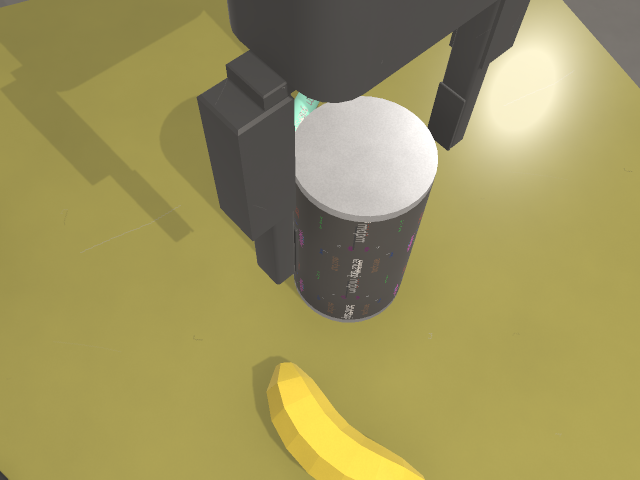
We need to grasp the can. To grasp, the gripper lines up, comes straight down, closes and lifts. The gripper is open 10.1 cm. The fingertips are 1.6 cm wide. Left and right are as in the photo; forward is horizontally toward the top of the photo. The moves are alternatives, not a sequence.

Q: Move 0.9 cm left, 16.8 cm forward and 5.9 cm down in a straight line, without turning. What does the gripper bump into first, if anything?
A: The can

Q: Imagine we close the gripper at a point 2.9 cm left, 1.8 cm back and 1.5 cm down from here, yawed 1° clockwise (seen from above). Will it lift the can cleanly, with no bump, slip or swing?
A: No

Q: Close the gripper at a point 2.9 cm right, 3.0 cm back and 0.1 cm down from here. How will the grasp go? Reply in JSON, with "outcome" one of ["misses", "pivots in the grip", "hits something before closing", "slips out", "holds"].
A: {"outcome": "misses"}

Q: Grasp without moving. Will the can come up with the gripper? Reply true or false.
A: true

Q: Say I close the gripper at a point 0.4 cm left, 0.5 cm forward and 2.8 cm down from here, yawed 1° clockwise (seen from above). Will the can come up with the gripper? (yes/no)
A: yes

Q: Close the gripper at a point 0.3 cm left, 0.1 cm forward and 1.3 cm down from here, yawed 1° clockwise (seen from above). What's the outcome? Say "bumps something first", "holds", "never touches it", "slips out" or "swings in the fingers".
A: holds

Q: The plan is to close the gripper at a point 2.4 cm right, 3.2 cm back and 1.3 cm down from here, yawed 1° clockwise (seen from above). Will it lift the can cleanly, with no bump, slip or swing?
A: No

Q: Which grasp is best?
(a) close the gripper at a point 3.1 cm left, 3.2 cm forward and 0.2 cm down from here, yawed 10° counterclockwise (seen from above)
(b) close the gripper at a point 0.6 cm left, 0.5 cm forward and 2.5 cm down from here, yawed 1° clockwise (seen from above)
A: (b)
